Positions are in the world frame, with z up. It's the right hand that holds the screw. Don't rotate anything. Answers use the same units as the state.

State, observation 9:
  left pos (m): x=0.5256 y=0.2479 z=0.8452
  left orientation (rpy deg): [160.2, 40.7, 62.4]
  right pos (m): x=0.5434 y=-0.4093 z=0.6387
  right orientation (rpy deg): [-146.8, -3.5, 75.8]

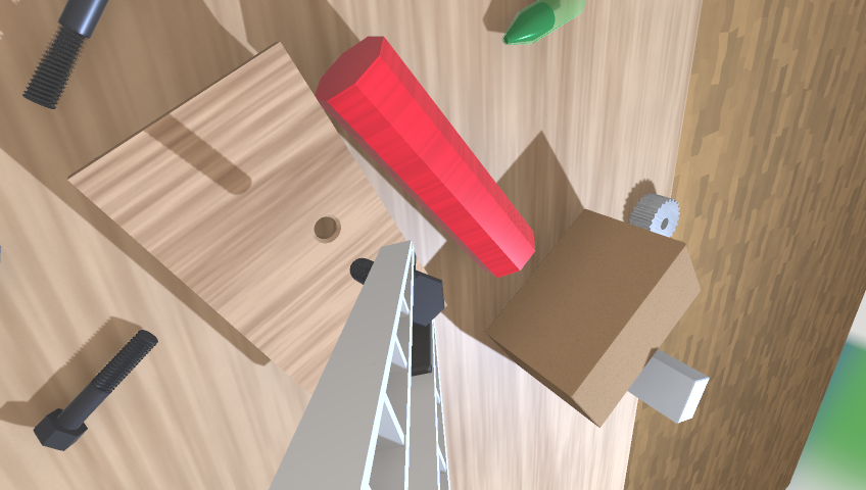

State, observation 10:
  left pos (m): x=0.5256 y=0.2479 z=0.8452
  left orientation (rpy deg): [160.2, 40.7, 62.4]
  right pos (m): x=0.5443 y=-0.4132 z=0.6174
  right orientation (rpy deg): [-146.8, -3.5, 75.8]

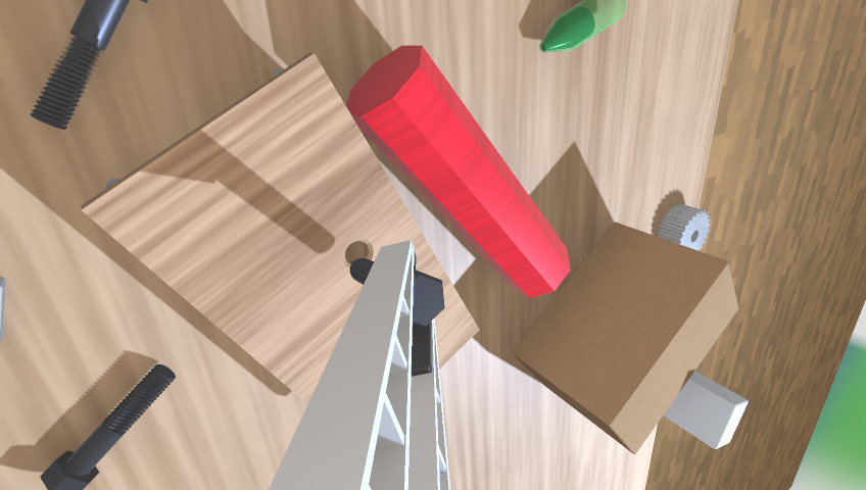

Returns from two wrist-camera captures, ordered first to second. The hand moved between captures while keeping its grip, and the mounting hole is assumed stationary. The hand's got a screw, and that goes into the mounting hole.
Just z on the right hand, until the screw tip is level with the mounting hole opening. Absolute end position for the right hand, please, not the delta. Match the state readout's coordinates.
x=0.5443 y=-0.4132 z=0.6082
